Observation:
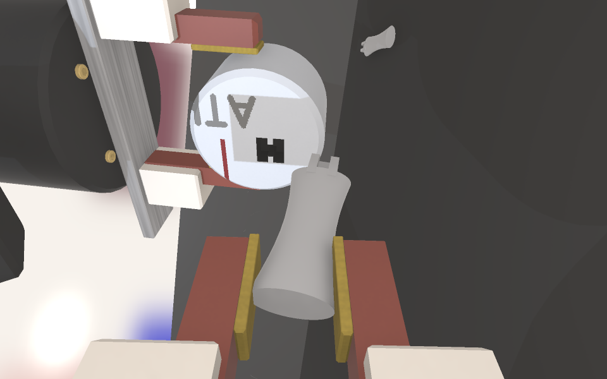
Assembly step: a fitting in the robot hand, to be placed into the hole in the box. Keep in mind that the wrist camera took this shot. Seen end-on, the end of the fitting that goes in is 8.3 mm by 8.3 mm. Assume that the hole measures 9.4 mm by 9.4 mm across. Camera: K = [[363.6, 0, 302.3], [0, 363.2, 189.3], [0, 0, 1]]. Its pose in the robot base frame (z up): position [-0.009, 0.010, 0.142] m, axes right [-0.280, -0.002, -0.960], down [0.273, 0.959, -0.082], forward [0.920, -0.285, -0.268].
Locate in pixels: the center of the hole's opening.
(270, 150)
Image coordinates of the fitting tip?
(324, 166)
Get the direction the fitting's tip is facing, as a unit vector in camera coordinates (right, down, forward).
[0.18, -0.58, 0.80]
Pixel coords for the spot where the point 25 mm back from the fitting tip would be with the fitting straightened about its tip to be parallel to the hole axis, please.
(321, 221)
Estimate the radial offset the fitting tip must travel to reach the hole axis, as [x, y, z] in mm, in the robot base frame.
[10.2, 1.8, 17.1]
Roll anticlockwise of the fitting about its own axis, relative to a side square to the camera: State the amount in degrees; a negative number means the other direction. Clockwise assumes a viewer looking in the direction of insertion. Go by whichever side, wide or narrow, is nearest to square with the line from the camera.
6
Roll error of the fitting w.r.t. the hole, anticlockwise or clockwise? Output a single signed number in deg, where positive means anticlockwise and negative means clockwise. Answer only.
-2
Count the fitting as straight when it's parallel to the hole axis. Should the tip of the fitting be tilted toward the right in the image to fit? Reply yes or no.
no
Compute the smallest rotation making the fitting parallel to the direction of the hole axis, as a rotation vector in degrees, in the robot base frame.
[-5, -3, 0]
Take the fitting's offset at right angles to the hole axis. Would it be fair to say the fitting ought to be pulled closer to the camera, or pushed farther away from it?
pushed
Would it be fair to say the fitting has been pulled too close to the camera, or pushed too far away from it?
pulled
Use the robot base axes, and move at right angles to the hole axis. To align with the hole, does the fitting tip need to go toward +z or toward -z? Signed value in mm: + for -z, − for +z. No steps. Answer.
-17
